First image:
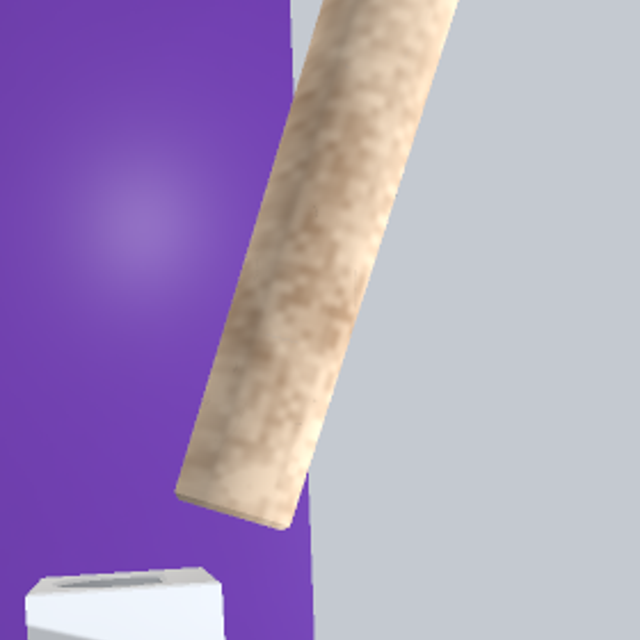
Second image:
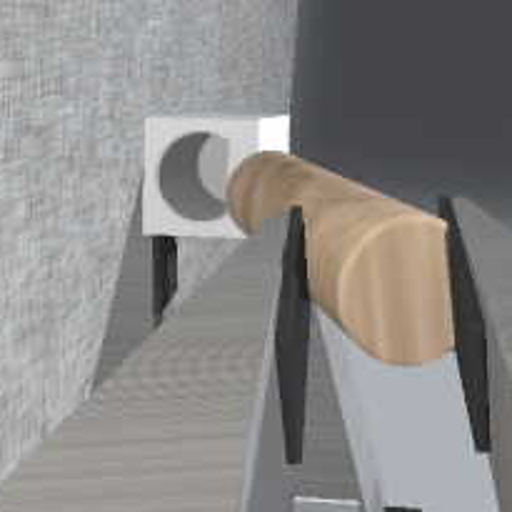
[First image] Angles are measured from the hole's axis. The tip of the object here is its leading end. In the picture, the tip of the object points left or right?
left
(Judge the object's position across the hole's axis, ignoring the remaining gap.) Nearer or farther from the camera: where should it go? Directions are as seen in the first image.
farther
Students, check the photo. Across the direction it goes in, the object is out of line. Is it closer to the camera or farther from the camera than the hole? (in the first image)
Closer
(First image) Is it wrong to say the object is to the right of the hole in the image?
No
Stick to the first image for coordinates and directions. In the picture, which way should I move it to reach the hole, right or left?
left
